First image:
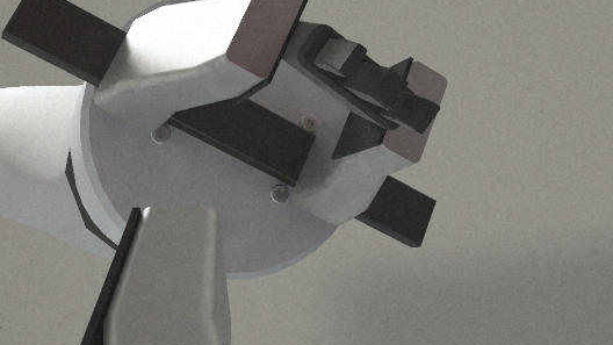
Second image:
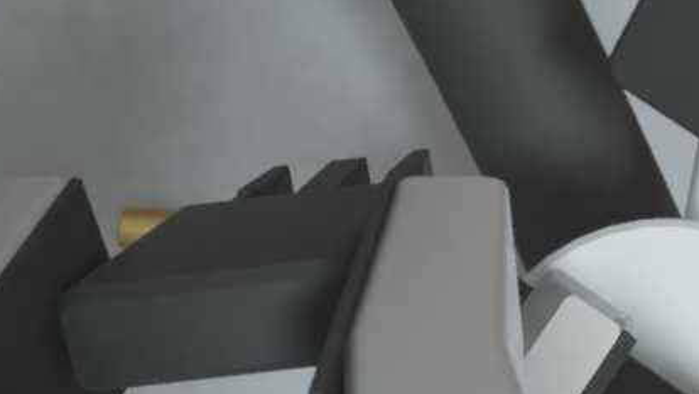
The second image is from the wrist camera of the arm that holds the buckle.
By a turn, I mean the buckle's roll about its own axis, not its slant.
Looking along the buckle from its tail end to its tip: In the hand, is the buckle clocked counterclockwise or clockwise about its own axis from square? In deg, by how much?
Counterclockwise, 7 deg
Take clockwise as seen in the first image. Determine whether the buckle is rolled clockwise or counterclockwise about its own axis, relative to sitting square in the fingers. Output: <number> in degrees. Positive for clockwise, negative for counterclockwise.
7
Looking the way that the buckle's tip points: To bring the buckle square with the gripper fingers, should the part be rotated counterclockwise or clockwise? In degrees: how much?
Clockwise, 7 deg
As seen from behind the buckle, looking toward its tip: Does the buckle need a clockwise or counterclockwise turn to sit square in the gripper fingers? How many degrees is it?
Clockwise, 7 deg
